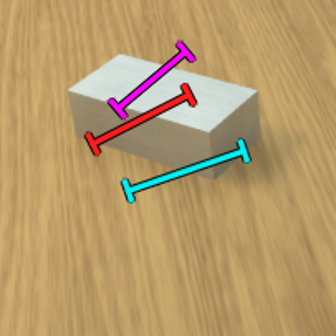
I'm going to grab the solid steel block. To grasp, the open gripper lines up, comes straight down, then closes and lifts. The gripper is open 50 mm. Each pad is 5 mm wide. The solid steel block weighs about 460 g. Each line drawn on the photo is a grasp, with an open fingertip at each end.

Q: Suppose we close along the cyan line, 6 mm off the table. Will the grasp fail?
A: Yes.
